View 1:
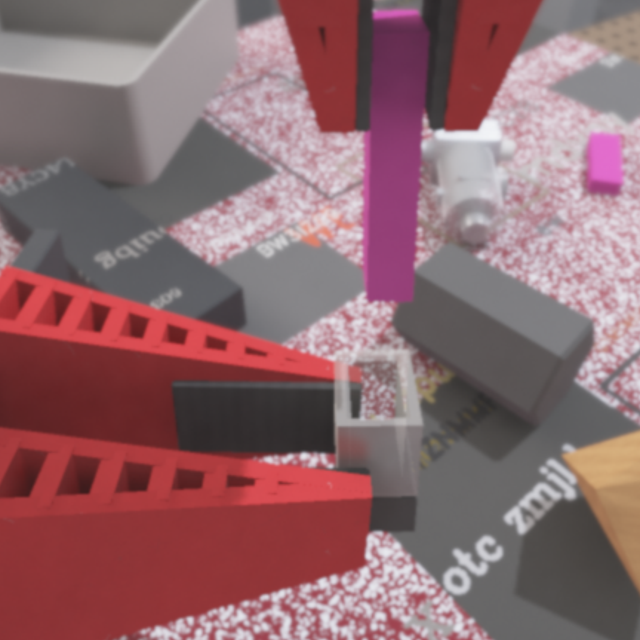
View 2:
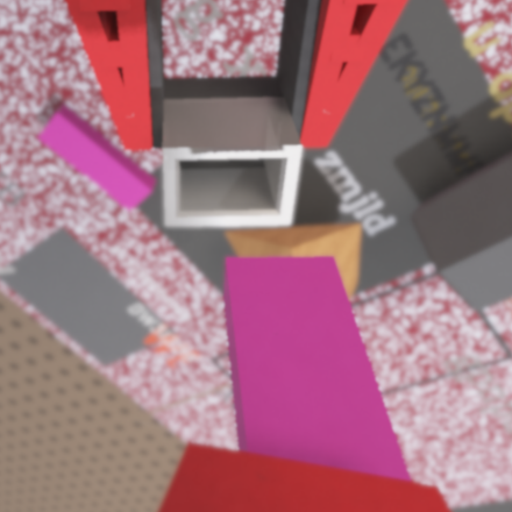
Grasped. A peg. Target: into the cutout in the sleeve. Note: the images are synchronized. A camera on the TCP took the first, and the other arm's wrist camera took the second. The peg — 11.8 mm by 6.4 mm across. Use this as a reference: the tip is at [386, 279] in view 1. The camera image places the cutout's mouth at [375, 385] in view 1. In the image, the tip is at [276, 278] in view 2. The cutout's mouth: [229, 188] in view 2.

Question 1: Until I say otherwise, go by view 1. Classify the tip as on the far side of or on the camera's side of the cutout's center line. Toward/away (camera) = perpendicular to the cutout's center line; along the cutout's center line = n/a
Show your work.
View 1: tip at [386, 279], cutout at [375, 385]
View 2: tip at [276, 278], cutout at [229, 188]
Let g be the gap along the axis, d the offset away from view 1's camera, and s the offset to the right in view 1
s ≈ 1.1 mm
In view 1 it looks 15.4 mm out along the axis: 0.76 g + 0.65 d = 15.4
In view 2 it looks 3.8 mm across the axis (right is positive): 0.96 d - 0.26 s = 3.8
Solving: g = 16.6 mm, d = 4.3 mm
Answer: Far side

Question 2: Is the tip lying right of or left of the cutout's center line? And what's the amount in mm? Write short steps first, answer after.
Tip at [386, 279], cutout at [375, 385]
Gap along the axis ≈ 16.7 mm
Pushed straight in, it lands at [383, 368]
Its miss has a component of 7.2 px right
Scale that way ≈ 6.38 px/mm
Offset = 7.2 / 6.38 = 1.1 mm
Answer: 1.1 mm right

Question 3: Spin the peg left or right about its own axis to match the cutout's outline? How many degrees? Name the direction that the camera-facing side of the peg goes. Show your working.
Across its tip, its midline runs from [364, 280] to [407, 279]
Matched to the cutout, that would run from [364, 280] to [407, 279]
So it's rolled about 0°
Answer: 0°

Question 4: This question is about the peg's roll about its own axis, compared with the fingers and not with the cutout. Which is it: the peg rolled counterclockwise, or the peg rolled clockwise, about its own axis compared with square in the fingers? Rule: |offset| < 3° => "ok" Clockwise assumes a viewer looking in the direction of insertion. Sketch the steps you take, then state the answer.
Across its tip, its midline runs from [364, 280] to [407, 279]
Square in the fingers, that would run from [364, 279] to [408, 279]
So it's rolled about 1° counterclockwise
Answer: ok
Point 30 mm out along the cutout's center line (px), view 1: [380, 210]
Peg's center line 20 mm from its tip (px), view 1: [390, 150]
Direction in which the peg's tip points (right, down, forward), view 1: [0.02, 0.84, 0.54]
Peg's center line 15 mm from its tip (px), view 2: [299, 386]
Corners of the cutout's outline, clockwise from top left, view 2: [179, 162], [283, 161], [276, 212], [179, 213]
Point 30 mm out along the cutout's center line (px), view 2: [254, 361]
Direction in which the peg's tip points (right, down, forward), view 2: [0.01, -0.65, 0.76]
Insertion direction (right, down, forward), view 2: [0.01, -0.65, 0.76]
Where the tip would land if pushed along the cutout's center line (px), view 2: [259, 197]
